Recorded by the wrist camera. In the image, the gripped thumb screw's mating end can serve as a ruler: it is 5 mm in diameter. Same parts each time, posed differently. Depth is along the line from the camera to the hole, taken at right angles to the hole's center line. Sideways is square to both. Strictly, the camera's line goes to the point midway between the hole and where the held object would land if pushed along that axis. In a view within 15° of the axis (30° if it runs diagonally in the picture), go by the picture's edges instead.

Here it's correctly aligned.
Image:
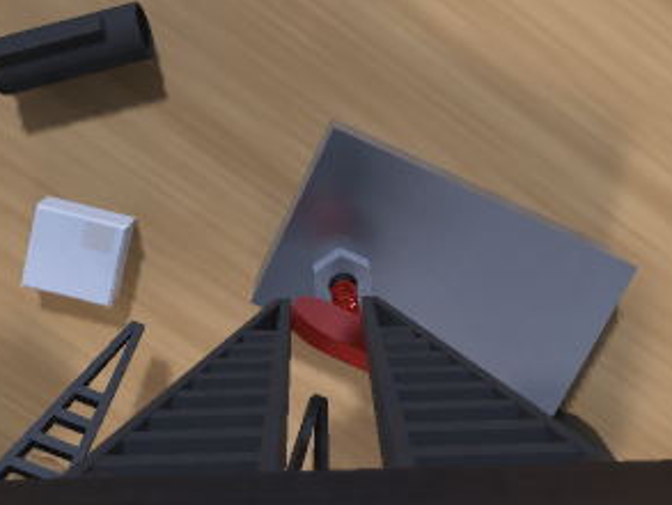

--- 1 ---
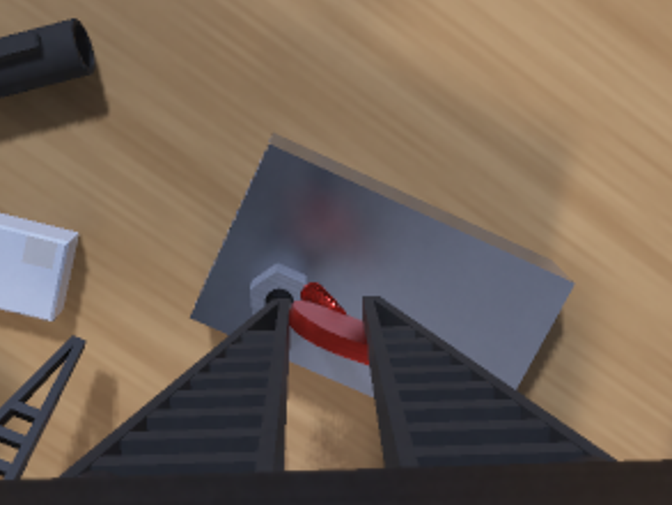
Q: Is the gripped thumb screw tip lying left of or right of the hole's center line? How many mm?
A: 6 mm right
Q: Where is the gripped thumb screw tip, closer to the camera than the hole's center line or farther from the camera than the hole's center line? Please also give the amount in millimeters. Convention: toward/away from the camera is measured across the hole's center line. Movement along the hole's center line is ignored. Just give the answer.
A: 3 mm closer
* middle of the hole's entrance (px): [279, 302]
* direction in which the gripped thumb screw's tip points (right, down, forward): [-0.28, -0.17, 0.95]

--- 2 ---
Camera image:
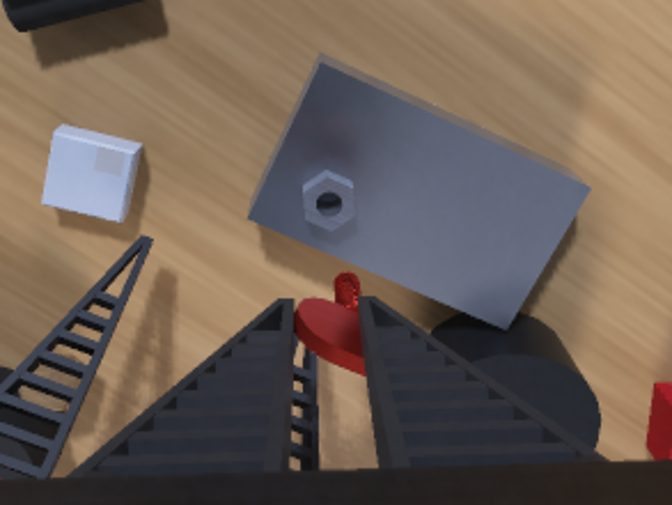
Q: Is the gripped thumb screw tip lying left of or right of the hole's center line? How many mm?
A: 2 mm right
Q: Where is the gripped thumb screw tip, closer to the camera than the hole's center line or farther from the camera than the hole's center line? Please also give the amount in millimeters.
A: 7 mm farther
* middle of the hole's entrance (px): [329, 204]
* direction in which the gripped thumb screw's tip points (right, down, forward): [-0.01, -0.31, 0.95]

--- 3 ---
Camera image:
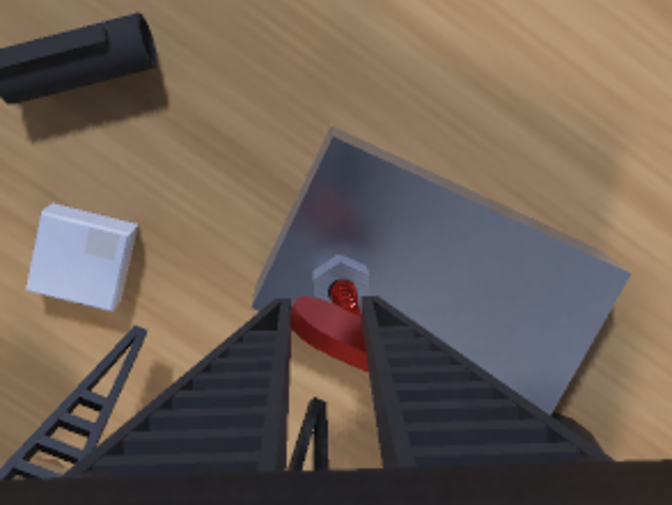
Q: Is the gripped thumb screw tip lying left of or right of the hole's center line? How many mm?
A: 0 mm
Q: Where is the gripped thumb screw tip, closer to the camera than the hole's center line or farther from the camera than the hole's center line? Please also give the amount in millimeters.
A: 2 mm closer
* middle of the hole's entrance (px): [342, 292]
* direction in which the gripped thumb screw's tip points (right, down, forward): [0.00, -0.19, 0.98]

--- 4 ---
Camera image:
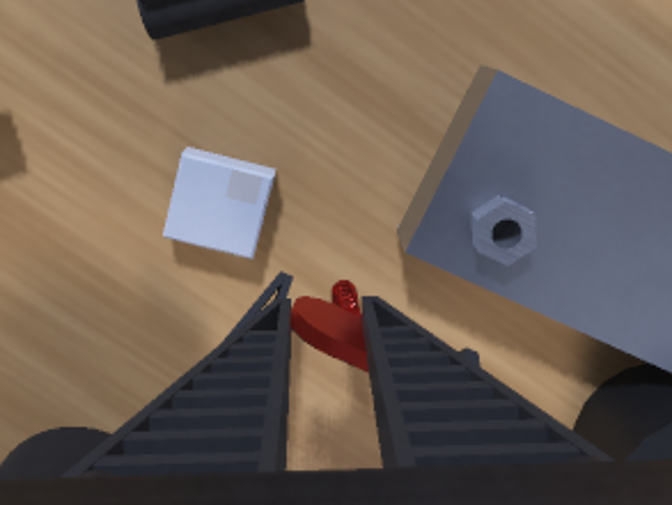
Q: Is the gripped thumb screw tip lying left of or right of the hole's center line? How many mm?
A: 32 mm left
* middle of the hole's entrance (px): [506, 234]
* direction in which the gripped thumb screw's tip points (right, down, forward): [0.00, -0.19, 0.98]

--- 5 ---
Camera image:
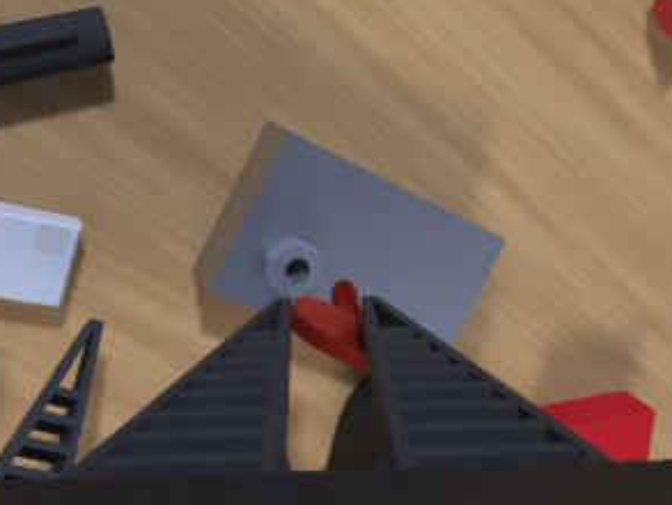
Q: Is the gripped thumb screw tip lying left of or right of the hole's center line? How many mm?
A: 0 mm
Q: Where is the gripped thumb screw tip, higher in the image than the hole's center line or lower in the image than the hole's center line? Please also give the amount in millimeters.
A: 5 mm higher
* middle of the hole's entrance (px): [297, 271]
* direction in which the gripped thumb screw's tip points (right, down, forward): [0.00, -0.19, 0.98]

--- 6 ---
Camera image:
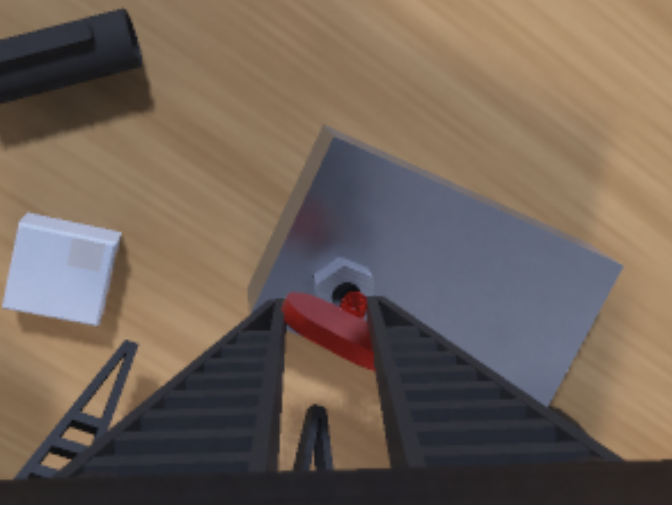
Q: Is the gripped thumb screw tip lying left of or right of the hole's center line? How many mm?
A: 1 mm right
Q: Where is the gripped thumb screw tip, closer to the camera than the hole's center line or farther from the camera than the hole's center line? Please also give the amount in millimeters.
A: 1 mm farther
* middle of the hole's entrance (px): [346, 296]
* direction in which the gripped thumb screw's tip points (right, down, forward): [0.17, -0.04, 0.98]

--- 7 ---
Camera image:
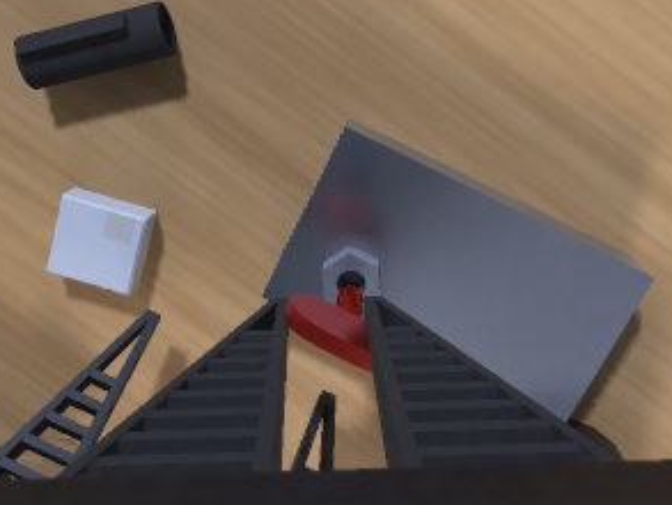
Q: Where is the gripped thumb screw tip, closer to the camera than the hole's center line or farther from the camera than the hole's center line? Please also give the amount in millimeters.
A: 1 mm farther
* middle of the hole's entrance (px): [351, 284]
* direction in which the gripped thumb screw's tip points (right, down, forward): [0.09, -0.11, 0.99]
